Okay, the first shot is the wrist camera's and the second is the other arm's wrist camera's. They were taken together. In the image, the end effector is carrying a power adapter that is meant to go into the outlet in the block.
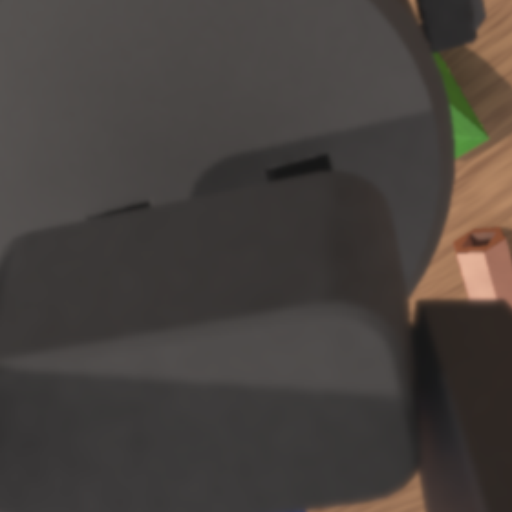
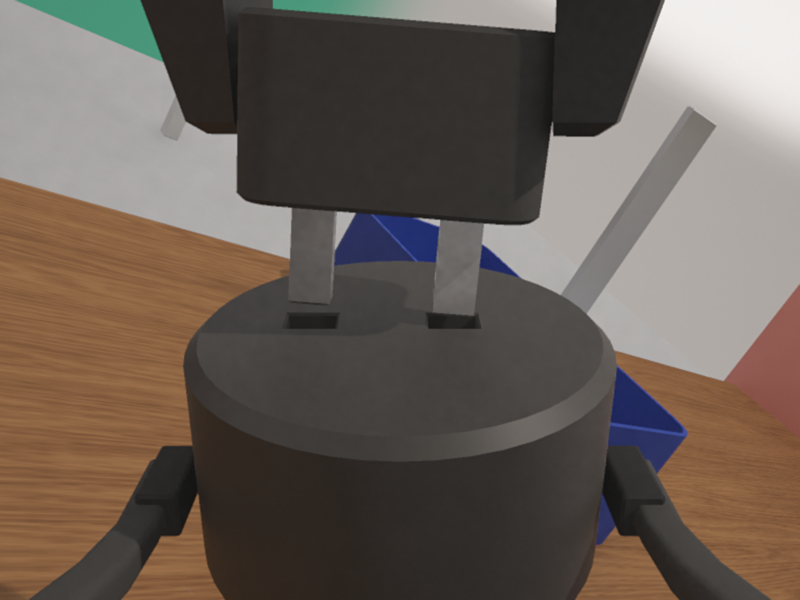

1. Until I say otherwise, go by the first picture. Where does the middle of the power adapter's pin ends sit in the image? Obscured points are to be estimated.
(212, 214)
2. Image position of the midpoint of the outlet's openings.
(212, 207)
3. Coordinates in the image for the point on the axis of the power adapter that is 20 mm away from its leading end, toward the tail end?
(197, 308)
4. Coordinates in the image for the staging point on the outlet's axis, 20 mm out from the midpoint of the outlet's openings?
(208, 282)
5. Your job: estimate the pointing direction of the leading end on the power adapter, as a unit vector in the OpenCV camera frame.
[0.12, -0.61, 0.78]
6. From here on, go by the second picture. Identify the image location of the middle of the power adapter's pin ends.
(381, 307)
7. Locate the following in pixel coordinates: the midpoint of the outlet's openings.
(381, 320)
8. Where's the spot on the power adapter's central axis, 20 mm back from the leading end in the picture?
(391, 178)
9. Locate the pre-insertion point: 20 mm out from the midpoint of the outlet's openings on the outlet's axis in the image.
(380, 195)
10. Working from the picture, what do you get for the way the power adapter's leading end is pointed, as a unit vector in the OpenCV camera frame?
[-0.08, 0.95, 0.31]
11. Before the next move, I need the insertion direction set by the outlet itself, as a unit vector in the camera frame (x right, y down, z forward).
[0.00, 0.92, 0.39]
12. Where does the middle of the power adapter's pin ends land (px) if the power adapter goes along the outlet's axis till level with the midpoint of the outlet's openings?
(381, 320)
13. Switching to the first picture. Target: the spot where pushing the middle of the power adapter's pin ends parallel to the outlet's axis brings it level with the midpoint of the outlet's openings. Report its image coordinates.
(212, 206)
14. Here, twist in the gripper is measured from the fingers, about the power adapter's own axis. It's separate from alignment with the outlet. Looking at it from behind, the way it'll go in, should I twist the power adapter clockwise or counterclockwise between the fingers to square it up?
clockwise
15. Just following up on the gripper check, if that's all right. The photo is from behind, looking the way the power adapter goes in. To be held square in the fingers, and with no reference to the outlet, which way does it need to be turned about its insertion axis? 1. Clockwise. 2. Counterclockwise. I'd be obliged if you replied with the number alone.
1
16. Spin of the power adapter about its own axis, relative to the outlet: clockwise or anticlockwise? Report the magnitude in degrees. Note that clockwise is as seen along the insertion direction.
2 deg clockwise
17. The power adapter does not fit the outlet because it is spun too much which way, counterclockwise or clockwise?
clockwise
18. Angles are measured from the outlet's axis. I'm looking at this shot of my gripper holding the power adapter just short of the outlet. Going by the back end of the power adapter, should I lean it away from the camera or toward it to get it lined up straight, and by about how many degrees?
Toward the camera, 6°
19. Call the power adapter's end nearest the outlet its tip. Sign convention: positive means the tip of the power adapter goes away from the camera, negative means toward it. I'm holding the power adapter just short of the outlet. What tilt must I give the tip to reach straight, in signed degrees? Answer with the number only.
6
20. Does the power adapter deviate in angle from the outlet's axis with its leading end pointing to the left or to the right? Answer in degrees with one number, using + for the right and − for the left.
3
